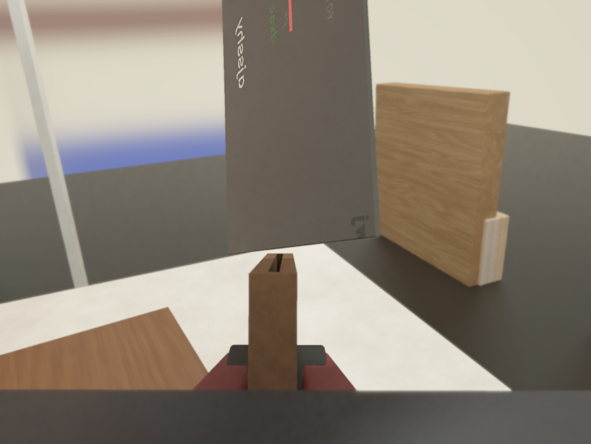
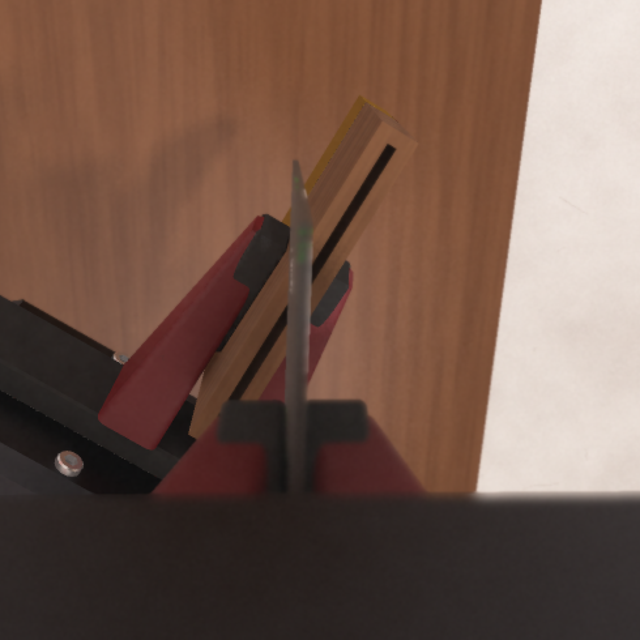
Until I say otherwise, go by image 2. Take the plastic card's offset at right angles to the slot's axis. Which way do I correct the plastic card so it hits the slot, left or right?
right
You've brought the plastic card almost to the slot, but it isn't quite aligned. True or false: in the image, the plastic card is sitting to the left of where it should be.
True
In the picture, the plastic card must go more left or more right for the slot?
More right
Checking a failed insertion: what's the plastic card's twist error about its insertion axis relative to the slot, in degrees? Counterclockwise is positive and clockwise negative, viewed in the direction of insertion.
29°
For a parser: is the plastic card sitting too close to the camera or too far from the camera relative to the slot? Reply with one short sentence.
It is too far from the camera.
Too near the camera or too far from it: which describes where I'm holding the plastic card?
Too far from it.
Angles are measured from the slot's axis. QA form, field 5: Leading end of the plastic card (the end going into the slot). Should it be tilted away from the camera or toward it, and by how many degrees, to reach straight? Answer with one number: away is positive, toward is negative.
-5°
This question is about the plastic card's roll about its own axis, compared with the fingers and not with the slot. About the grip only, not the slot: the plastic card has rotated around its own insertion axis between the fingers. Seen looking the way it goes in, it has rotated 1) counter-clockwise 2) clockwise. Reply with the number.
2
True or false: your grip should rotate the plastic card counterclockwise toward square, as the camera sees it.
True
